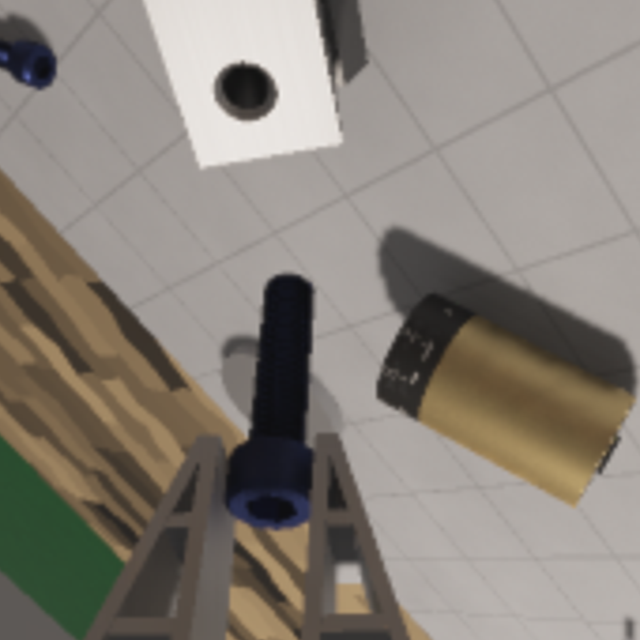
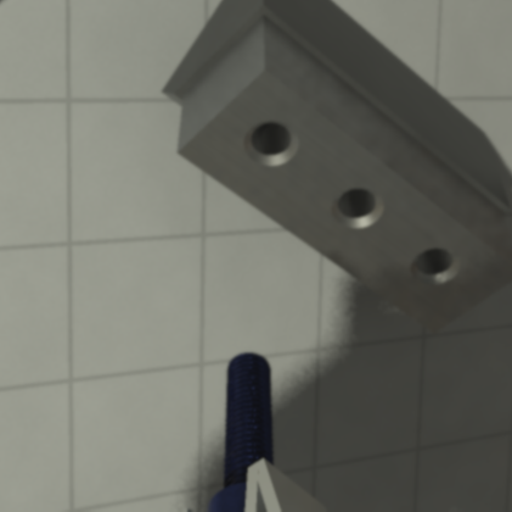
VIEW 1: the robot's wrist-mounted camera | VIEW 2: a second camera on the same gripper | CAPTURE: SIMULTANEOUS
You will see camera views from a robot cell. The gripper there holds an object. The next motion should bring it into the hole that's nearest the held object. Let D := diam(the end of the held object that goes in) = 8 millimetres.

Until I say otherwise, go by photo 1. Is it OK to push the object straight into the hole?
No. Swing the object's rear end 5° to the right and 6° toward the viewer, pivoting on its leading end. Shift the object 7.2 mm to the left and 1.9 mm away from the viewer. Then push it straight in.
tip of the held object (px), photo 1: (289, 290)
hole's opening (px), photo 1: (245, 92)
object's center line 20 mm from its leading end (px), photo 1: (281, 393)
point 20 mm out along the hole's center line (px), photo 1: (244, 149)
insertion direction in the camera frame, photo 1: [-0.09, -0.77, 0.63]
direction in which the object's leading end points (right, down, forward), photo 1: [0.00, -0.84, 0.55]
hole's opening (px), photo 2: (271, 143)
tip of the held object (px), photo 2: (248, 368)
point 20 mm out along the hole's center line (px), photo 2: (272, 199)
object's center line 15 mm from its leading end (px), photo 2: (248, 429)
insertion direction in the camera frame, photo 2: [0.00, -0.61, 0.79]
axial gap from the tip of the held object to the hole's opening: 60.9 mm
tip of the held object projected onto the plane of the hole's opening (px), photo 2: (249, 163)
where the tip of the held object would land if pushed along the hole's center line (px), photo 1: (283, 84)
